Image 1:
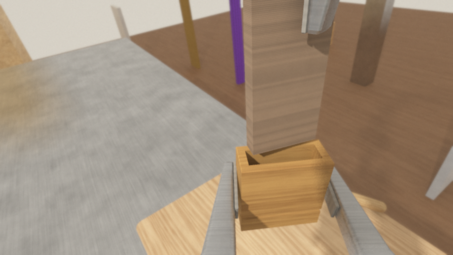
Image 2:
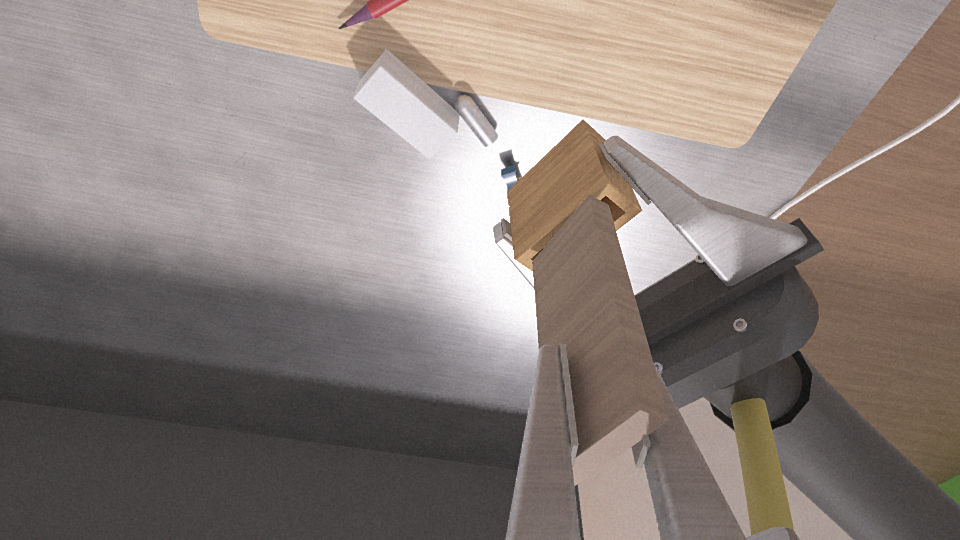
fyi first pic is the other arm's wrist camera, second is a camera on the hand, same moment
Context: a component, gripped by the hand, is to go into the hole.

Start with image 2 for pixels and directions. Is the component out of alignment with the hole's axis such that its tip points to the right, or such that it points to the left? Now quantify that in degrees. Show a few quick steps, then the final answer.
Tip at (568, 234)
50 mm back along its center line: (592, 376)
If it were straight, that would be at (604, 376)
The difference has a component of 11.6 px to the left
At about 4.78 px/mm, that's 11.6 / 4.78 = 2.4 mm
Its back end leans asin(2.4 / 50) = 3° that way, so its tip points to the right
=> Right, 3°
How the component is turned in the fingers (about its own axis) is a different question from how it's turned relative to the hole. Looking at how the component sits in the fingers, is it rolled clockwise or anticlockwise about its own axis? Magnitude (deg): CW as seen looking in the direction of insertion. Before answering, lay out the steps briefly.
Across its tip, its midline runs from (558, 229) to (578, 239)
Square in the fingers, that would run from (556, 234) to (580, 234)
So it's rolled about 30° clockwise
=> Clockwise, 30°
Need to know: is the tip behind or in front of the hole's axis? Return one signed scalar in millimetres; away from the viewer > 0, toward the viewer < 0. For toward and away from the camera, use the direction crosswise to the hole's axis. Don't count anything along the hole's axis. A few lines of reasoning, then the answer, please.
Image 2: tip at (568, 234), hole at (576, 236)
Image 1: tip at (281, 142), hole at (282, 154)
Let g be the gap along the axis, d the offset away from image 2's camera, and s the offset to the right in image 2
s ≈ -2.0 mm
In image 2 it looks -1.2 mm out along the axis: 0.63 g + 0.78 d + 0.01 s = -1.2
In image 1 it looks 4.6 mm out along the axis: 0.76 g - 0.64 d - 0.11 s = 4.6
Solving: g = 2.7 mm, d = -3.7 mm
=> -3.7
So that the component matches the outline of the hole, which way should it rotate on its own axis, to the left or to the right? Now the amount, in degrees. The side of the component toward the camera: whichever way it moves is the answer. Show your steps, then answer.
Across its tip, its midline runs from (558, 229) to (578, 239)
Matched to the hole, that would run from (560, 228) to (576, 240)
So it's rolled about 11° to the left
=> Right, 11°
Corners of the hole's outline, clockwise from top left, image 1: (244, 150), (314, 144), (322, 158), (248, 165)
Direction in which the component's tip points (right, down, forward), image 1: [0.07, 0.83, 0.55]
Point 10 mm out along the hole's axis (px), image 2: (582, 258)
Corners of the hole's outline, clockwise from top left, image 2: (530, 259), (605, 195), (625, 212), (550, 273)
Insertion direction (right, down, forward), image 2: [-0.03, -0.65, 0.76]
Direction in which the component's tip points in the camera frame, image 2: [0.03, -0.65, 0.76]
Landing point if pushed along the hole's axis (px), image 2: (567, 228)
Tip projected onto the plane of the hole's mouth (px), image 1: (280, 147)
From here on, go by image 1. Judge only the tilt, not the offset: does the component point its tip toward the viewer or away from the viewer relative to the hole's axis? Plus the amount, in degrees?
Toward, 1°
